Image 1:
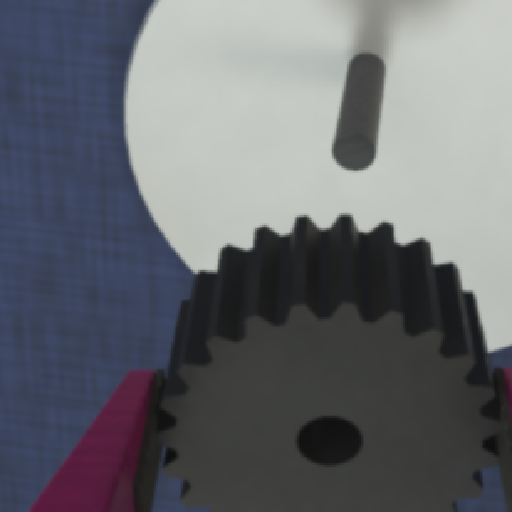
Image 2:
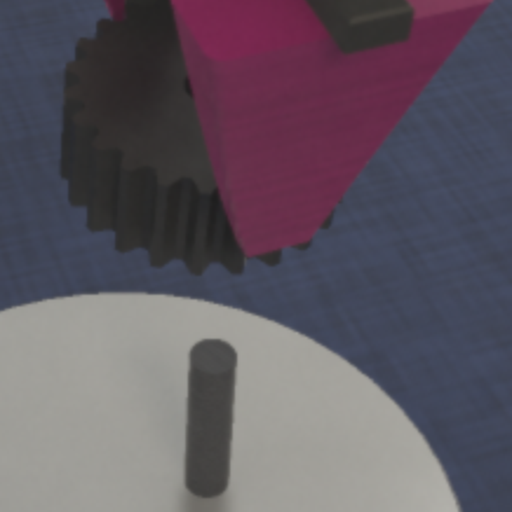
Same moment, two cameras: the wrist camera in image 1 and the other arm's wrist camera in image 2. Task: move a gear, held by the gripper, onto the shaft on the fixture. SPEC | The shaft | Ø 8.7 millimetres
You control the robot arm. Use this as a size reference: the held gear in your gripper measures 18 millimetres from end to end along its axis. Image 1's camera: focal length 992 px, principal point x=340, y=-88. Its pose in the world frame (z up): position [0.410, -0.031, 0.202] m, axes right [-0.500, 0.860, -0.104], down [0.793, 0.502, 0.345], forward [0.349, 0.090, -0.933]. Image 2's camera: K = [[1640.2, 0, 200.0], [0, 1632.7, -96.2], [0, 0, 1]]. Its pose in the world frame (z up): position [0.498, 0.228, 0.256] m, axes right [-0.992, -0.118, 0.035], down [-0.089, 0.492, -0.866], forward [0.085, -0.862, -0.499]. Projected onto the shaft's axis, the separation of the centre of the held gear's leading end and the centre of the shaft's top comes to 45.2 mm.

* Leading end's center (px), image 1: x=329, y=341
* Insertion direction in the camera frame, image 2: [-0.03, 0.87, 0.50]
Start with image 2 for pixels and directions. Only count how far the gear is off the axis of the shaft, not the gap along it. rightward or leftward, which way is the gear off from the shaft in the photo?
leftward
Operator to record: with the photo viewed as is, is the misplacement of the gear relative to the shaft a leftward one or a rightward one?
Leftward
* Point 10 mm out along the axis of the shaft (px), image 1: x=349, y=182
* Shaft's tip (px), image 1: x=354, y=152
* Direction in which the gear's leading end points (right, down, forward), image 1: [-0.01, -0.35, 0.94]
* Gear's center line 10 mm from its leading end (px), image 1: x=329, y=393
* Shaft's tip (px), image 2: x=213, y=355
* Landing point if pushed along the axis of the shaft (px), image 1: x=355, y=169
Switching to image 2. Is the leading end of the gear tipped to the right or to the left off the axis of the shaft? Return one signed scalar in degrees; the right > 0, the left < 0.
-3
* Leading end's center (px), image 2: x=202, y=166
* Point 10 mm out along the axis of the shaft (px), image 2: x=215, y=315
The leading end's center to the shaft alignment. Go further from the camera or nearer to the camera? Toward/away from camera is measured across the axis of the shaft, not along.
Further
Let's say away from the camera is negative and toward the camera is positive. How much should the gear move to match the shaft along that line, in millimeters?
-2.0 mm
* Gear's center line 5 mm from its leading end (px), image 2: x=205, y=144
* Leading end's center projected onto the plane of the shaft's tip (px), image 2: x=193, y=363
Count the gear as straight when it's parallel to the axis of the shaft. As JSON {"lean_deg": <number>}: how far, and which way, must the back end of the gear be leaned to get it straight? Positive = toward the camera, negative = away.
{"lean_deg": -6}
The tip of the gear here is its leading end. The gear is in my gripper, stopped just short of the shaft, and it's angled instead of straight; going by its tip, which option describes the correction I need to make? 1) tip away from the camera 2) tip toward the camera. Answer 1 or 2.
2
